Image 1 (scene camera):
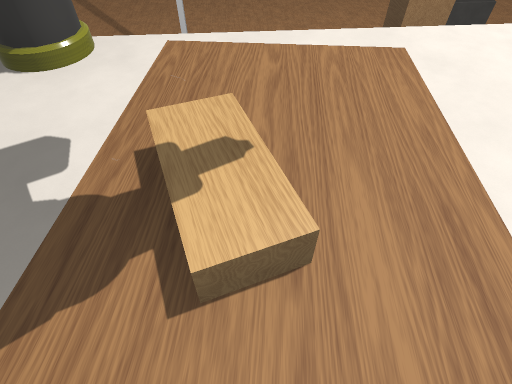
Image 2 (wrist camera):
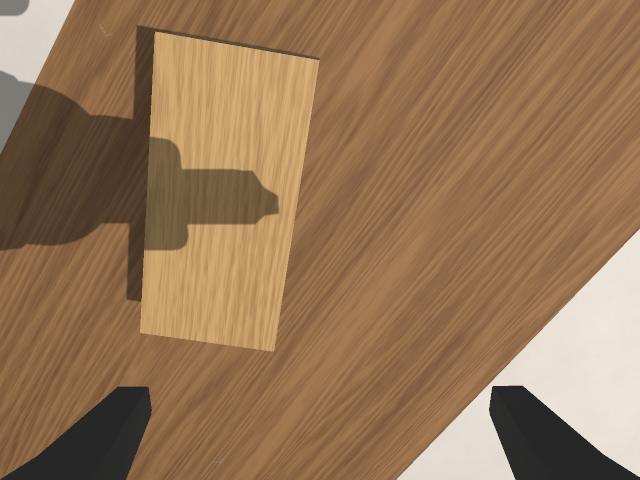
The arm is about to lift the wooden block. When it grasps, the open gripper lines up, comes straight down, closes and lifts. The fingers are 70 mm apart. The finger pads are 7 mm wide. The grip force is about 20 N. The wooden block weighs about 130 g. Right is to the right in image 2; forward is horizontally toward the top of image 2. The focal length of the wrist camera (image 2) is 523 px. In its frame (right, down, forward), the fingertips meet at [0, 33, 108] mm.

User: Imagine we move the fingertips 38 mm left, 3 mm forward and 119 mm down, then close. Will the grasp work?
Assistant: Yes.
